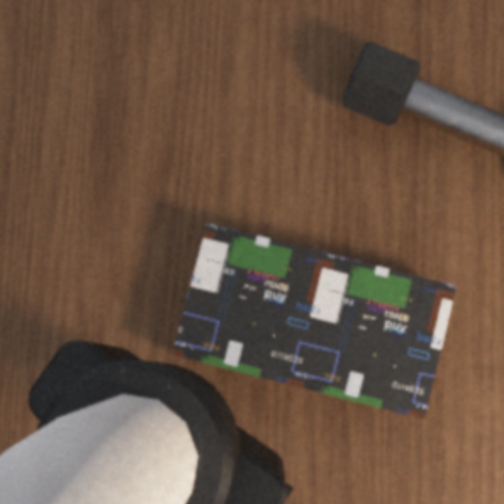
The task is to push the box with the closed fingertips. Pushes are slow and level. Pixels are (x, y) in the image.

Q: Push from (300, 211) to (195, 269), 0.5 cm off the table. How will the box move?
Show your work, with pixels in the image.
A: In the image, it goes mostly left.
The center of mass is at (312, 322).
The push's line passes above the center of mass.
Pushing left, above the center of mass, turns it counterclockwise.
Answer: It slides, and turns counterclockwise by about 20° (seen from above).
